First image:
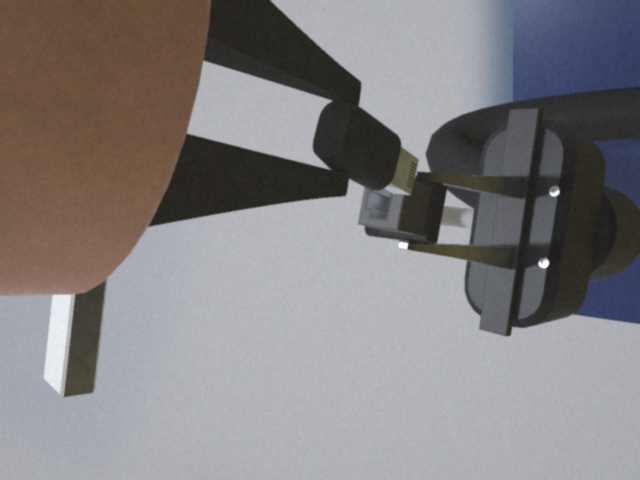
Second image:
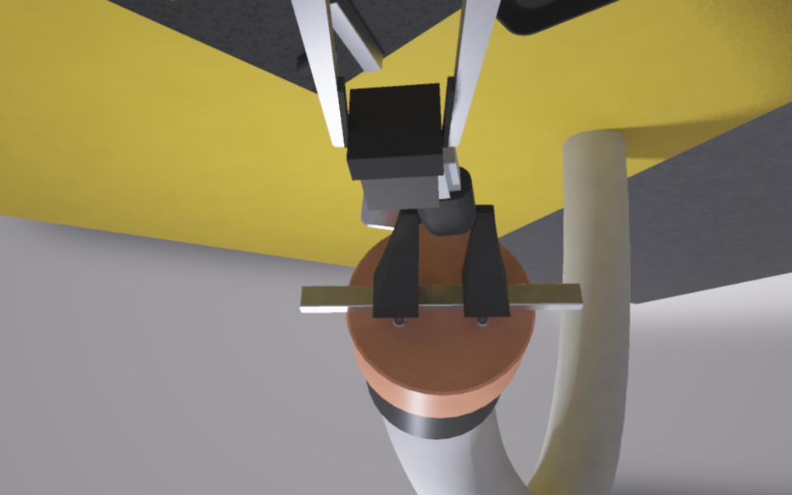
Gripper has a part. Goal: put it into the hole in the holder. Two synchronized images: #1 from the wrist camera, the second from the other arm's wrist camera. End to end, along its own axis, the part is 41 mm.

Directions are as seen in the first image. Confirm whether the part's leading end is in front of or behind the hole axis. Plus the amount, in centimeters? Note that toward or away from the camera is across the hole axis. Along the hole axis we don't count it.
1.0 cm in front
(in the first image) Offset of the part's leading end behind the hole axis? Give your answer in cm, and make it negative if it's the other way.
-1.0
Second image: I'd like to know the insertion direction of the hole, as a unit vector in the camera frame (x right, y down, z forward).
[-0.10, -0.47, -0.88]
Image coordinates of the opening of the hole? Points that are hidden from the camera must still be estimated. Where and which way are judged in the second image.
(403, 181)
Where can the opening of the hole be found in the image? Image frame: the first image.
(381, 201)
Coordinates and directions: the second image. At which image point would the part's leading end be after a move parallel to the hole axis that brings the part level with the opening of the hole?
(433, 143)
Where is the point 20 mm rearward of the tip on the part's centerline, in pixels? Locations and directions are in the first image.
(373, 155)
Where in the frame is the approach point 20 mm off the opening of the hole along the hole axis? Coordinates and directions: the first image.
(343, 189)
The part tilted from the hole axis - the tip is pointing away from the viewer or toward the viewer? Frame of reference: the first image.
Away
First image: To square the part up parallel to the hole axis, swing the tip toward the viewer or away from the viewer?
Toward
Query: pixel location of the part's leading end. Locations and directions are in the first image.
(406, 176)
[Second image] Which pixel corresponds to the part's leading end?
(433, 154)
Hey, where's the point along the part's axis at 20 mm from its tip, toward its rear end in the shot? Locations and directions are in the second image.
(442, 191)
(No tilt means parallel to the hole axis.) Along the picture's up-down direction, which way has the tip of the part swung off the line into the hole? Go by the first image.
Downward
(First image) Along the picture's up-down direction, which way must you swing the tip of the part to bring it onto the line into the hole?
Upward
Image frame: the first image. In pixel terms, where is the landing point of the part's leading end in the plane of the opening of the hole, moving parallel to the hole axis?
(414, 179)
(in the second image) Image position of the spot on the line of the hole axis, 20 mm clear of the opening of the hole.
(409, 220)
